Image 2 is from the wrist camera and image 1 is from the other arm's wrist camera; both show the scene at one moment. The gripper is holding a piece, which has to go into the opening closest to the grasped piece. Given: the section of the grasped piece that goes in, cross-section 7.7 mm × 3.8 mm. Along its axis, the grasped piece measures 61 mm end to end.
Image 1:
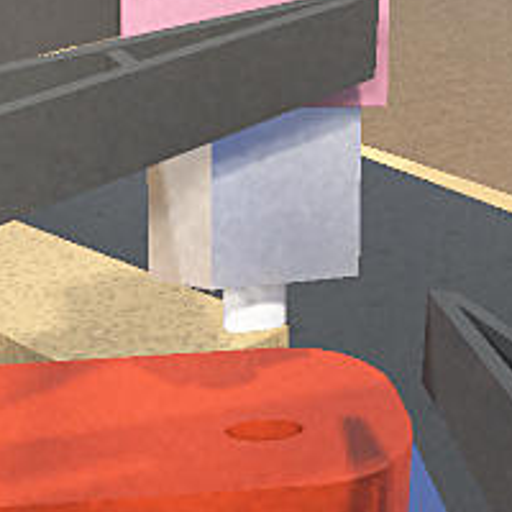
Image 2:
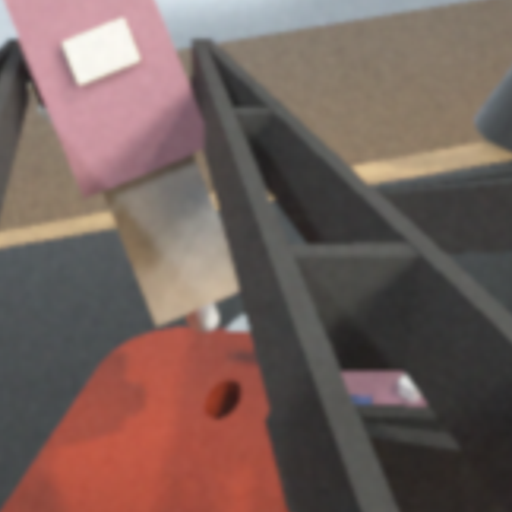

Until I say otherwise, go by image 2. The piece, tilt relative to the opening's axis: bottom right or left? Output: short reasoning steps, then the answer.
Bottom at x=203, y=320
30 mm back along its center line: x=116, y=102
If it were straight, that would be at x=175, y=94
The difference has a component of 61.2 px left
At about 8.2 px/mm, that's 61.2 / 8.2 = 7.5 mm
Its back end leans asin(7.5 / 30) = 14° that way, so its bottom points right
Answer: right

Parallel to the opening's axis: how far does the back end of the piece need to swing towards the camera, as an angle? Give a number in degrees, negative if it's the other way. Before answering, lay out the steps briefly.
If it were straight, the piece would be seen about 60° from end-on
It's seen about 68° from end-on
Its back end leans 68 - 60 = 8° away from the camera, so its bottom points towards the camera
Answer: 8

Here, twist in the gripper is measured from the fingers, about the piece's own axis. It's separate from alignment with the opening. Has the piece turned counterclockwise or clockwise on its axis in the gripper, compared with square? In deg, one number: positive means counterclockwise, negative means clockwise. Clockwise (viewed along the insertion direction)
4

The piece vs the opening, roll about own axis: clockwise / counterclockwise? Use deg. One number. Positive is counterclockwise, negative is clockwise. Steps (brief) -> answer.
Across its bottom, its midline runs from x=189, y=326 to x=217, y=314
Matched to the opening, that would run from x=190, y=323 to x=216, y=317
So it's rolled about 30° counterclockwise
Answer: 30

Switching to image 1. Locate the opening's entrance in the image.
x=264, y=430

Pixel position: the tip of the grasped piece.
x=254, y=327

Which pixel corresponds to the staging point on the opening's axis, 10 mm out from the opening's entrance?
x=264, y=348

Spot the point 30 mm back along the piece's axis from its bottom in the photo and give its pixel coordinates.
x=254, y=32

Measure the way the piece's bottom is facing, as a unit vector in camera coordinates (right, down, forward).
[0.01, 0.98, 0.19]

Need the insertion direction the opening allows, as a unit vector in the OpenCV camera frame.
[0.03, 0.89, 0.46]

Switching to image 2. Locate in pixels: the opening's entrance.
x=223, y=398

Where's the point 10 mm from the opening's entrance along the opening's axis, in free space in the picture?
x=215, y=330

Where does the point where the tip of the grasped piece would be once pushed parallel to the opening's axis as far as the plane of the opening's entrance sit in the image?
x=213, y=402

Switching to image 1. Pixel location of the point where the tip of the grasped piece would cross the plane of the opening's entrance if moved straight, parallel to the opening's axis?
x=254, y=425
